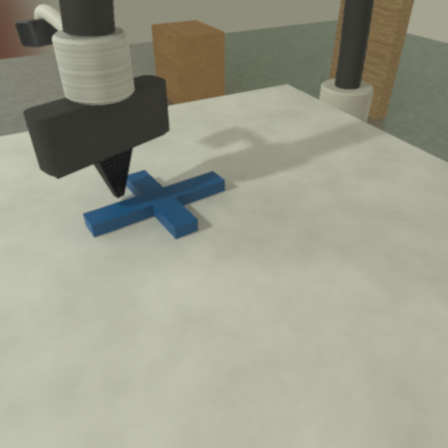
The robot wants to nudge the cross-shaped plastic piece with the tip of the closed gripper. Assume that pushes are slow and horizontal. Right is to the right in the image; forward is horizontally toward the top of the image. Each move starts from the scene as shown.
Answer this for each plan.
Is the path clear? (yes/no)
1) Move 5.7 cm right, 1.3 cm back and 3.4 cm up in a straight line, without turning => yes
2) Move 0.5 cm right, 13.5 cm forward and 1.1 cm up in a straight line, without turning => no
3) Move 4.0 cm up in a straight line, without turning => yes
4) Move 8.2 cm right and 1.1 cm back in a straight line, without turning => no
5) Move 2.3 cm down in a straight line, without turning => no
